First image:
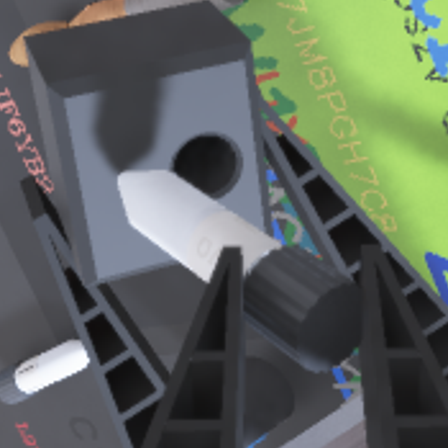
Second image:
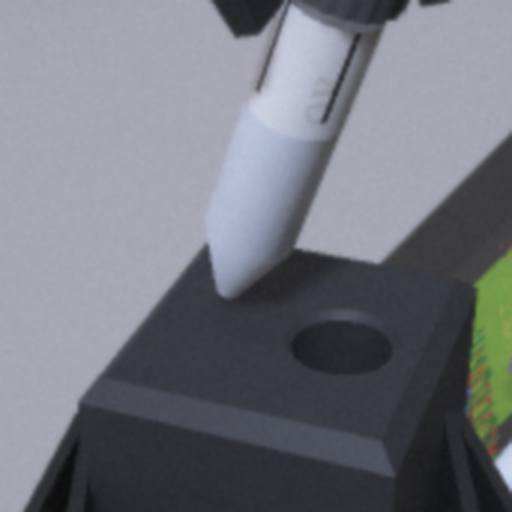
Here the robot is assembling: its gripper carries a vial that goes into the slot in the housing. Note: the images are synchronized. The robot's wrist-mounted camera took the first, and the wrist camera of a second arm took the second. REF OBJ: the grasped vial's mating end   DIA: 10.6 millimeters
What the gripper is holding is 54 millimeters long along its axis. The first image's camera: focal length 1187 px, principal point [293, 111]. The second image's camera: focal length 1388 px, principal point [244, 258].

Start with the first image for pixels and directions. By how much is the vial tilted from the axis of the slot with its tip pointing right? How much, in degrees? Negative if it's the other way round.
-19
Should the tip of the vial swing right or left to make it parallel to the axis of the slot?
right
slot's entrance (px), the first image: [206, 167]
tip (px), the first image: [124, 179]
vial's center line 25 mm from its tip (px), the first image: [209, 239]
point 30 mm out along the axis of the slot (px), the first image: [260, 243]
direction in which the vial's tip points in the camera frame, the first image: [-0.62, -0.33, 0.71]
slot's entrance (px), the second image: [342, 340]
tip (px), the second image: [227, 290]
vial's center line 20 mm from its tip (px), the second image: [277, 158]
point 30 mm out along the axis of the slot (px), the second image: [353, 93]
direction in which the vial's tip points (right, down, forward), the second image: [-0.27, 0.72, 0.64]
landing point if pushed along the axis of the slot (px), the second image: [227, 305]
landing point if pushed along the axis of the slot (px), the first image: [121, 174]
